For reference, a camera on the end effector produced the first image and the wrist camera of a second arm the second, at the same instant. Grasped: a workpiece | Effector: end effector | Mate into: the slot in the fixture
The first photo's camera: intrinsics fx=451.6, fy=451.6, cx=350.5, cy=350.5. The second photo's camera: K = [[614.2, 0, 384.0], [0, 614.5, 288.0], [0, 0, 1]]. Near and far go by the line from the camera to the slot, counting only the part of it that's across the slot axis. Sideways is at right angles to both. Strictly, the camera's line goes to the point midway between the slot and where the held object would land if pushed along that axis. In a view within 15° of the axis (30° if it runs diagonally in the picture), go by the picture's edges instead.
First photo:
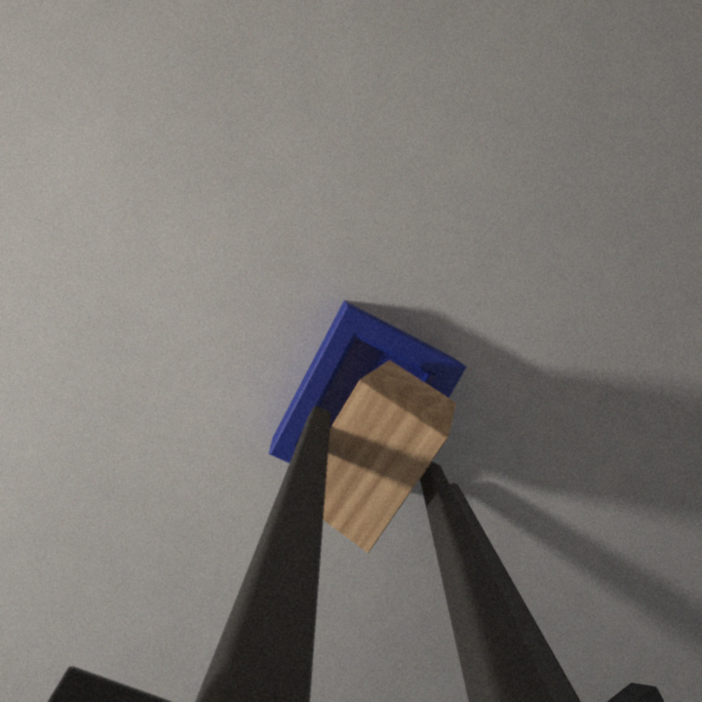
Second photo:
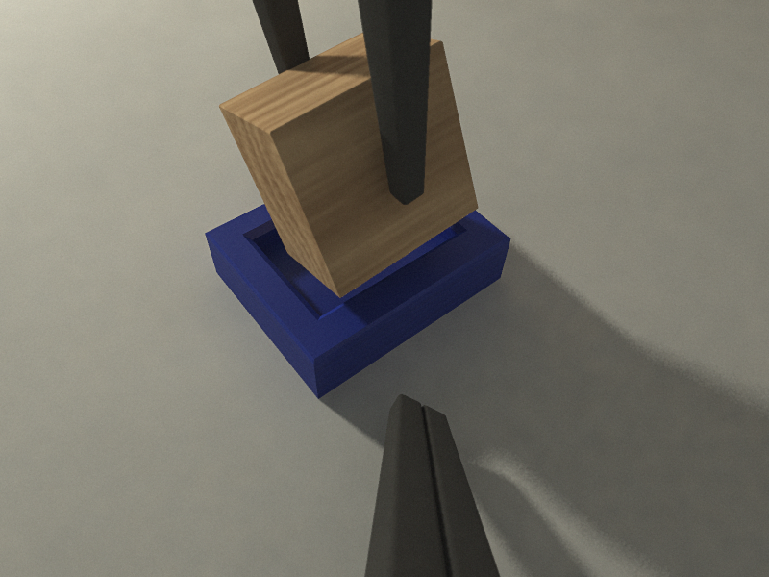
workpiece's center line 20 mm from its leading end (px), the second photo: (359, 170)
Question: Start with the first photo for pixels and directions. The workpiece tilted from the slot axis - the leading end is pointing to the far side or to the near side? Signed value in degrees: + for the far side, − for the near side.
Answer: 12.1
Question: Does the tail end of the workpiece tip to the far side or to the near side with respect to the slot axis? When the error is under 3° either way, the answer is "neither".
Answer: near side
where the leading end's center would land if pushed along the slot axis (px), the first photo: (389, 420)
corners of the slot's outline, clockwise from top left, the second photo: (251, 235), (385, 167), (458, 229), (319, 312)
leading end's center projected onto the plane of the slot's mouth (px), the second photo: (380, 253)
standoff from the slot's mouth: 9.1 mm
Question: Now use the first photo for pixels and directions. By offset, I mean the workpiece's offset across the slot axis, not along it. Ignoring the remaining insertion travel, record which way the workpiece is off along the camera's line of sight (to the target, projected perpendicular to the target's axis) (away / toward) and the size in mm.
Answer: Away, 8.0 mm
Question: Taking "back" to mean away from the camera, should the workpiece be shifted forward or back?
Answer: forward
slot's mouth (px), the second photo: (355, 232)
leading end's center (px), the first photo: (392, 427)
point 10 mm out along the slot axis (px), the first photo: (368, 418)
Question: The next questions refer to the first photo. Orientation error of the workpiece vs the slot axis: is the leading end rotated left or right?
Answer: right
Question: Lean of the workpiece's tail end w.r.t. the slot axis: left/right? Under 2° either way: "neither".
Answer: left
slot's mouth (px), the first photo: (365, 410)
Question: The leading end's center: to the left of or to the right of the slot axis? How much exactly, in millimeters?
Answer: 7.7 mm right
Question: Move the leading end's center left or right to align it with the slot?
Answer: left
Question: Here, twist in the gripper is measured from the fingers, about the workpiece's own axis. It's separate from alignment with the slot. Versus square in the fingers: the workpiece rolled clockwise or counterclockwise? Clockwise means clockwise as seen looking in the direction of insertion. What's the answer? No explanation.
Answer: clockwise
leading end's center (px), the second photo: (380, 232)
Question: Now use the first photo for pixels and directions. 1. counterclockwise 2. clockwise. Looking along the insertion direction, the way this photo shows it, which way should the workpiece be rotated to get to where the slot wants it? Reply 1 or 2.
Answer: 1
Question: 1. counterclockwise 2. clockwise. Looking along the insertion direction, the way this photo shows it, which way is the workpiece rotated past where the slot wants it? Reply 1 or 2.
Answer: 2
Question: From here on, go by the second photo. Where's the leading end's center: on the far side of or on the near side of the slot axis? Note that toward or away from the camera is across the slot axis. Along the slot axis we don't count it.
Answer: near side
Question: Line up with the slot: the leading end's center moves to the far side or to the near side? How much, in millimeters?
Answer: 8.4 mm to the far side
